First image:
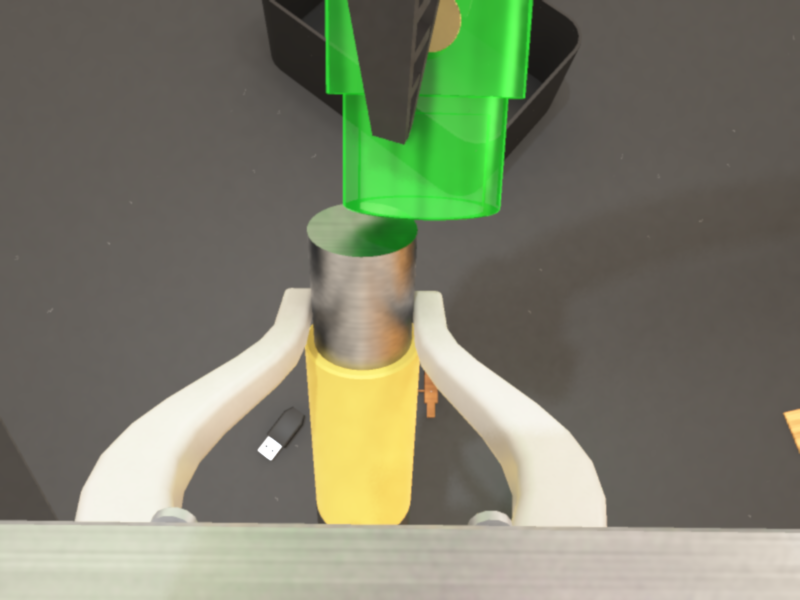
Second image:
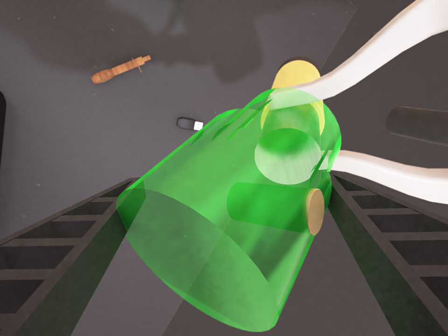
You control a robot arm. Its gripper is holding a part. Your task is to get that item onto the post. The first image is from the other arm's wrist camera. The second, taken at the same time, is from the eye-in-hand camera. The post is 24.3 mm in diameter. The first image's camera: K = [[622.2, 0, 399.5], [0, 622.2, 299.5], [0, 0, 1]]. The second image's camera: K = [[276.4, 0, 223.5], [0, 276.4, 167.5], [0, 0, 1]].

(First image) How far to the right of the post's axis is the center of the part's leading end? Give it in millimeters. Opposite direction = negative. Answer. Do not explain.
12

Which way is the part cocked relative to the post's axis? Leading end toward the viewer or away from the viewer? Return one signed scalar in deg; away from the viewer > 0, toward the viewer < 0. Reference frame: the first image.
-18

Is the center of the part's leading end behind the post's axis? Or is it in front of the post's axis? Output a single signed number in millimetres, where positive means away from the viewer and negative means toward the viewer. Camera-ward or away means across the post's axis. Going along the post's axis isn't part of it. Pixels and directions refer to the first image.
-4
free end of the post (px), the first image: x=362, y=227
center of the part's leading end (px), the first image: x=421, y=206
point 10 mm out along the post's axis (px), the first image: x=362, y=186
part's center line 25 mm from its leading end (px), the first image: x=425, y=78
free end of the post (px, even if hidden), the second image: x=286, y=158
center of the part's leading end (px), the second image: x=288, y=135
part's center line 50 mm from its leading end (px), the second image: x=197, y=252
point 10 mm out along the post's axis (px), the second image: x=284, y=172
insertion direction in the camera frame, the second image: [0.25, -0.54, 0.80]
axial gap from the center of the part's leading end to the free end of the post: 8 mm
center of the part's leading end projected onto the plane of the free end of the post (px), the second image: x=290, y=125
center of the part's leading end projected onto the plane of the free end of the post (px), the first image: x=419, y=238

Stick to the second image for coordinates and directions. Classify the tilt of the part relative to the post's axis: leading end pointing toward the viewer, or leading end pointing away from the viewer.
toward

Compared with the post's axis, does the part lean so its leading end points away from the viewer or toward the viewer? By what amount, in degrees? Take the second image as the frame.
toward, 7°
